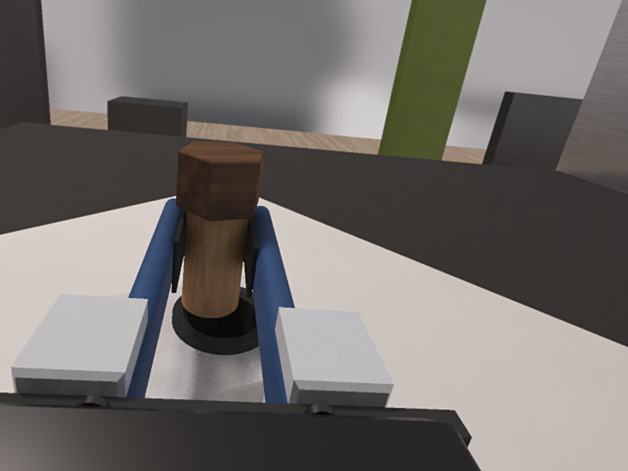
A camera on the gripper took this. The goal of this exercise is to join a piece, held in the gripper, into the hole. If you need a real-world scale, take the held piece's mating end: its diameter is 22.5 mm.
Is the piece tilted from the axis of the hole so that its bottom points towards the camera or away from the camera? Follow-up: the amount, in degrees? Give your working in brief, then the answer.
If it were straight, the piece would be seen about 55° from end-on
It's seen about 54° from end-on
Its top leans 55 - 54 = 1° towards the camera, so its bottom points away from the camera
Final answer: Away, 1°
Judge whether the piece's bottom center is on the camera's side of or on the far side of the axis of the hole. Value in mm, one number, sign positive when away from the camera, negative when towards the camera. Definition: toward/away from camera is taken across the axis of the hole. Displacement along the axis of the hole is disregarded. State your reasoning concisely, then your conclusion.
Bottom at [209, 302], hole at [223, 310]
Gap along the axis ≈ 1.4 mm
Pushed straight in, it lands at [209, 305]
Its miss has a component of 4.7 px away from the camera
Scale that way ≈ 1.55 px/mm
Offset = 4.7 / 1.55 = 3.0 mm
Final answer: 3.0
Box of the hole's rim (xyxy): [187, 290, 258, 334]
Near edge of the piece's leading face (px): [208, 318]
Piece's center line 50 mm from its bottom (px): [220, 184]
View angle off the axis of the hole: 53°
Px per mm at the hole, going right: 2.5
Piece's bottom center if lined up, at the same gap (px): [223, 307]
